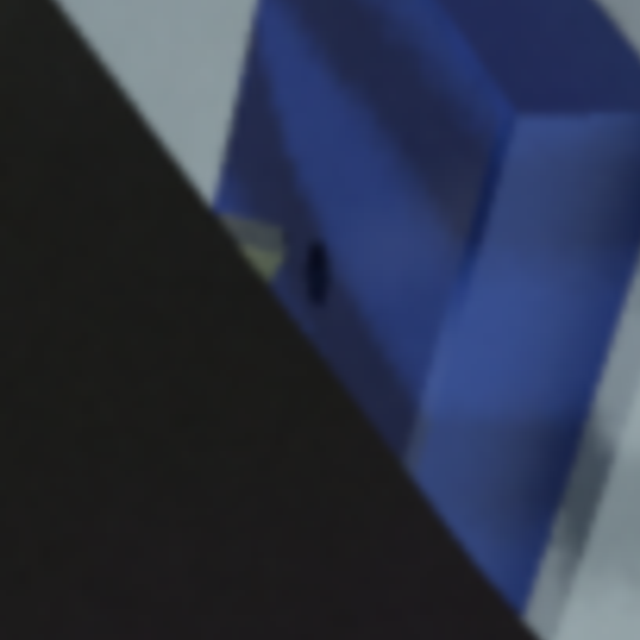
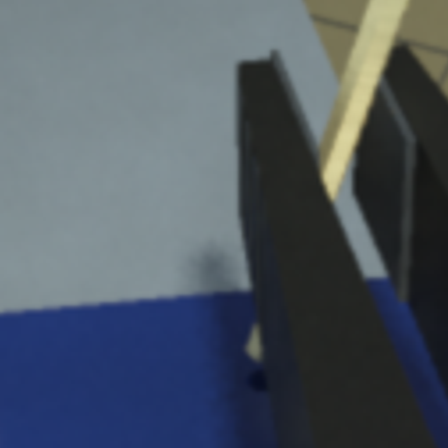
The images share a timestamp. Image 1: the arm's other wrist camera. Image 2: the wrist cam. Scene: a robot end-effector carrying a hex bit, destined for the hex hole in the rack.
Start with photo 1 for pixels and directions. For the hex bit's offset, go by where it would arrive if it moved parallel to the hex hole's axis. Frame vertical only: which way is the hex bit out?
Toward the top
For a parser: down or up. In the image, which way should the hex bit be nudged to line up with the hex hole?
down
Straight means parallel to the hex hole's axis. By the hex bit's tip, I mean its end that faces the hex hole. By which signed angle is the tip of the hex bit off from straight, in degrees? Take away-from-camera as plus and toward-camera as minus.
+10.4°
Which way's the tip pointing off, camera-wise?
Away from the camera.
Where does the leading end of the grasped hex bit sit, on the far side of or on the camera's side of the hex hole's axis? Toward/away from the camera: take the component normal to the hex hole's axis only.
far side
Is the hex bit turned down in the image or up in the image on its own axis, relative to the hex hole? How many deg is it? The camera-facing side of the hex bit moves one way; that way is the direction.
Unclear from this view: somewhere between 21.0° up and 9.0° down. I'd look again from closer, or from another side.
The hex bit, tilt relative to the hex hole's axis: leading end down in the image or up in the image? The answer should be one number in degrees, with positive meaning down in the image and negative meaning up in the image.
13.7
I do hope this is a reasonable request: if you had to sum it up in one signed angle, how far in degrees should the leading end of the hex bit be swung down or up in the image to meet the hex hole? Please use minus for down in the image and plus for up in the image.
+13.7°
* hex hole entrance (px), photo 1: (317, 273)
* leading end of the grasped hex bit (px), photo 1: (271, 254)
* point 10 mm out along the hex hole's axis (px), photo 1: (113, 276)
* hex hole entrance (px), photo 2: (264, 380)
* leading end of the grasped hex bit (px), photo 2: (261, 354)
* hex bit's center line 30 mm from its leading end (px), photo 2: (365, 66)
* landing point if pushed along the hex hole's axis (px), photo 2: (261, 369)
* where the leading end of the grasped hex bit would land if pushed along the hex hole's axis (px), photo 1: (307, 253)
